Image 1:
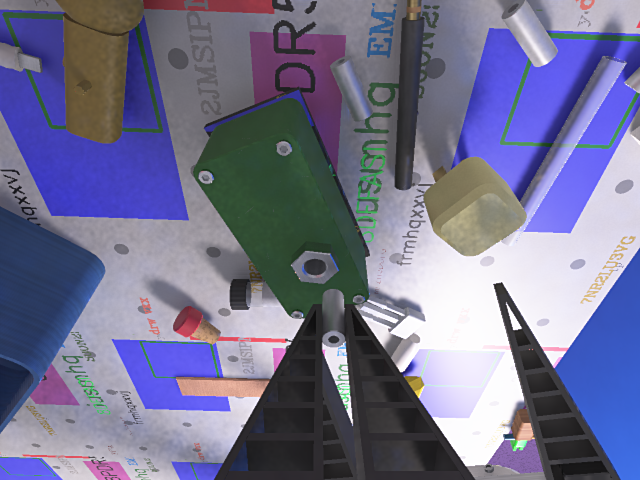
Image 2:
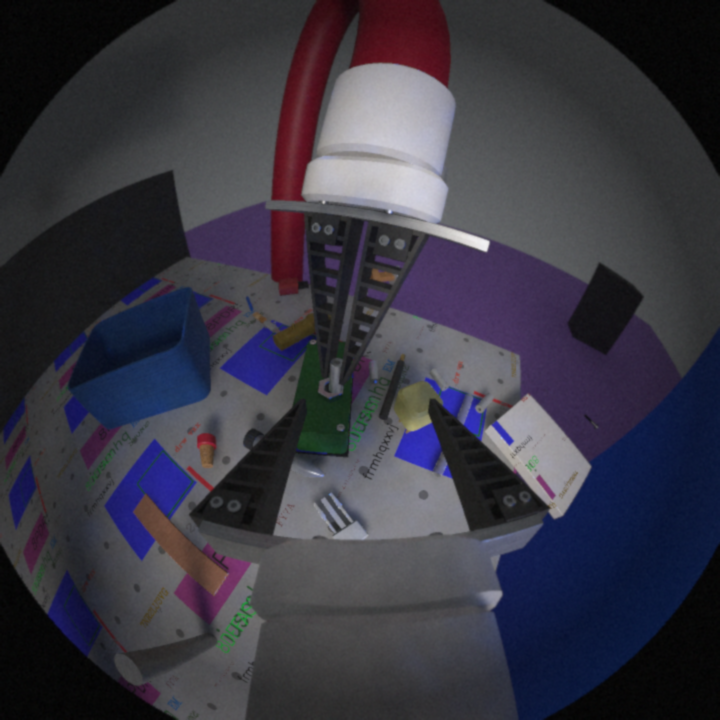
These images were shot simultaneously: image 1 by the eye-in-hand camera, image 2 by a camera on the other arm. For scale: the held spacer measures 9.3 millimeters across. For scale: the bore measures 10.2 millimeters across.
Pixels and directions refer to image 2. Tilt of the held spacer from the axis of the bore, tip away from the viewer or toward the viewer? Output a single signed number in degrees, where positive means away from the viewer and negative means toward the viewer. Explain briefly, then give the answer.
If it were straight, the held spacer would be seen about 37° from end-on
It's seen about 44° from end-on
Its tail end leans 44 - 37 = 7° away from the viewer, so its tip points toward the viewer
So: -7
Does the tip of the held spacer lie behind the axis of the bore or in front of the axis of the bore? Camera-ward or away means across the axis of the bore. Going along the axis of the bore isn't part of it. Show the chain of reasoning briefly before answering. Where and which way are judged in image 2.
Image 2: tip at [335, 389], bore at [330, 386]
Image 1: tip at [332, 297], bore at [315, 268]
Let g be the gap along the axis, d the offset away from image 2's camera, and s the offset to the right in image 2
s ≈ 3.5 mm
In image 2 it looks -1.7 mm out along the axis: 0.61 g + 0.79 d - 0.01 s = -1.7
In image 1 it looks 12.2 mm out along the axis: 0.69 g - 0.62 d - 0.37 s = 12.2
Solving: g = 10.4 mm, d = -10.2 mm
So: In front
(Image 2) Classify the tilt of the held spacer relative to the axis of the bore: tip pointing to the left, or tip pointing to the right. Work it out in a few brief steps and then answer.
Tip at [335, 389]
20 mm back along its center line: [336, 368]
If it were straight, that would be at [335, 370]
The difference has a component of 2.0 px to the right
At about 1.51 px/mm, that's 2.0 / 1.51 = 1.3 mm
Its tail end leans asin(1.3 / 20) = 4° that way, so its tip points to the left
So: Left
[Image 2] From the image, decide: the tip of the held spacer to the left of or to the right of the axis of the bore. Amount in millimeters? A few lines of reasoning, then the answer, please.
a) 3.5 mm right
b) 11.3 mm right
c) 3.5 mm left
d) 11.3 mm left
Tip at [335, 389], bore at [330, 386]
Gap along the axis ≈ 10.5 mm
Pushed straight in, it lands at [335, 397]
Its miss has a component of 4.6 px to the right
Scale that way ≈ 1.31 px/mm
Offset = 4.6 / 1.31 = 3.5 mm
So: a
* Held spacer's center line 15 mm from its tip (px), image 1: [333, 321]
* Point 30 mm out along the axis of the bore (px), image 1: [313, 322]
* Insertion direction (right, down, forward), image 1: [0.01, -0.64, 0.77]
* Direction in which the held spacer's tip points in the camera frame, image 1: [0.01, -0.53, 0.85]
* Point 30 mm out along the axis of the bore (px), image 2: [329, 360]
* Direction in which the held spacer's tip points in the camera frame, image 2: [-0.11, 0.77, 0.63]
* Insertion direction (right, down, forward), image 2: [-0.06, 0.69, 0.72]
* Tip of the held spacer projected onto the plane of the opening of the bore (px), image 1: [332, 280]
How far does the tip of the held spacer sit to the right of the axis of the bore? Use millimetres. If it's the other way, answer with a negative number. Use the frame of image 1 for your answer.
8.0
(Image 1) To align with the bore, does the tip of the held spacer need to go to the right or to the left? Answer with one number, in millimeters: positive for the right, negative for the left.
-8.0
